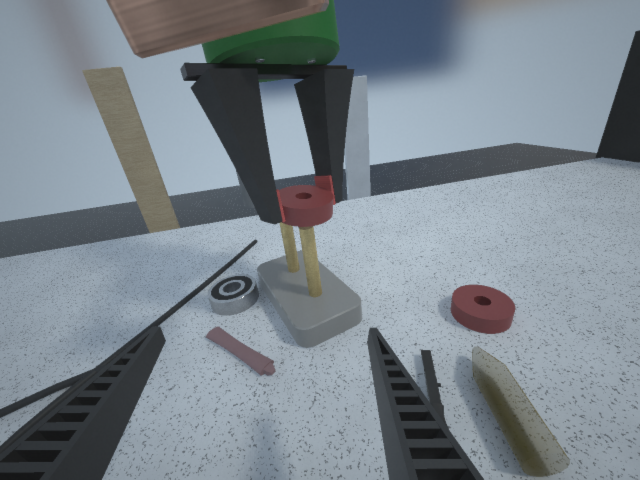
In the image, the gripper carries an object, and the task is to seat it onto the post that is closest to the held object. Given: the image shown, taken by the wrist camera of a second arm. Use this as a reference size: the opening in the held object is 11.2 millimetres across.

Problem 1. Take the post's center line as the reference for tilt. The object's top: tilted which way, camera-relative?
Toward the camera.
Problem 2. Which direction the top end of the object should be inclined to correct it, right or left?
It should be inclined to the left.
